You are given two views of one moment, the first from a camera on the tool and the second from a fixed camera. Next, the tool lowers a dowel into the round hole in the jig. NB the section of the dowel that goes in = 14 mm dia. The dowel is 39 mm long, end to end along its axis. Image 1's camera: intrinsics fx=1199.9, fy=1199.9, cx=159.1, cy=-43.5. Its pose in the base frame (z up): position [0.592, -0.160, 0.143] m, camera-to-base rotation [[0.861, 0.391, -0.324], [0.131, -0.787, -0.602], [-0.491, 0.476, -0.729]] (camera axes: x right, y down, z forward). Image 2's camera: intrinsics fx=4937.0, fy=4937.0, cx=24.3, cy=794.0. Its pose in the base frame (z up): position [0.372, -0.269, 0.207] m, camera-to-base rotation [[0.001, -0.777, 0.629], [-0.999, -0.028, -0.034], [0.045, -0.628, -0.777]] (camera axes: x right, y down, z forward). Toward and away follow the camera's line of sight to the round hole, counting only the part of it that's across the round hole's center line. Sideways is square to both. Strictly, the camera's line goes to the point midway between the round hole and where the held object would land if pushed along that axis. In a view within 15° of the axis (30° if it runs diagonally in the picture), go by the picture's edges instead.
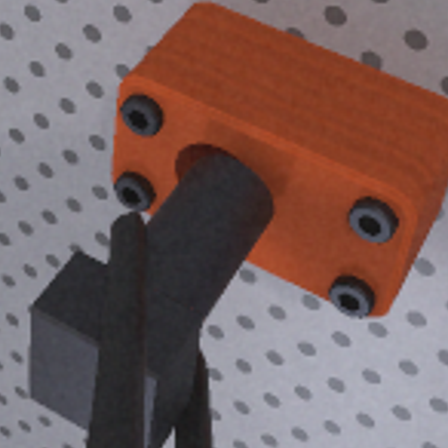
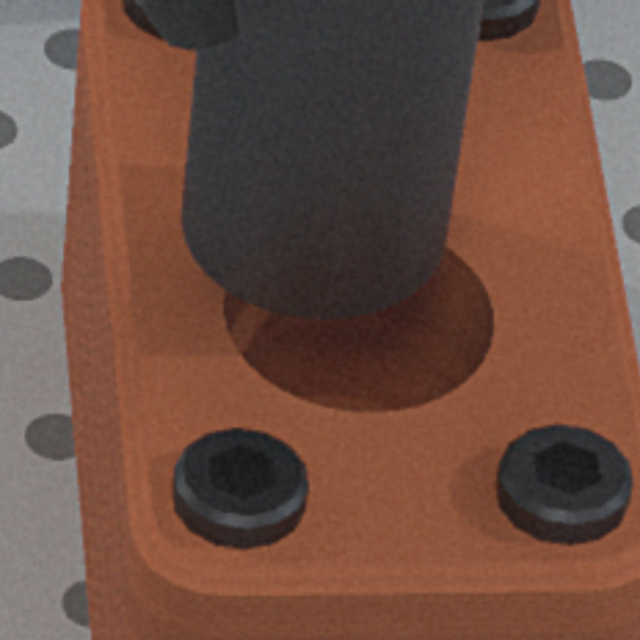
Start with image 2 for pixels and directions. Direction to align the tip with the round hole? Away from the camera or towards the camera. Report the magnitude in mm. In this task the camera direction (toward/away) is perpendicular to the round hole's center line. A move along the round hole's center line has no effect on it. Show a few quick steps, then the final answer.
Image 2: tip at [313, 223], round hole at [359, 313]
Image 1: tip at [230, 193], round hole at [216, 182]
Let g be the gap along the axis, d the offset away from image 2's camera, and s the offset to the right in image 2
s ≈ -2.9 mm
In image 2 it looks 4.3 mm out along the axis: 0.71 g + 0.71 d + 0.01 s = 4.3
In image 1 it looks 2.7 mm across the axis (right is positive): 0.99 d + 0.14 s = 2.7
Solving: g = 3.0 mm, d = 3.1 mm
So: 3.1 mm towards
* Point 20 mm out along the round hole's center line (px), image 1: [149, 270]
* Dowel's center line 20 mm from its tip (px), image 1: [164, 286]
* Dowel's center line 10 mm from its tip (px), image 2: [331, 81]
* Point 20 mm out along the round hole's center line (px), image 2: [398, 26]
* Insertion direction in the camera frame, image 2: [-0.04, 0.63, 0.78]
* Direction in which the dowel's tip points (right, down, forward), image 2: [-0.04, 0.63, 0.78]
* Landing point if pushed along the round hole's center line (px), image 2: [308, 263]
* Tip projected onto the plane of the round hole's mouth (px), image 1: [239, 181]
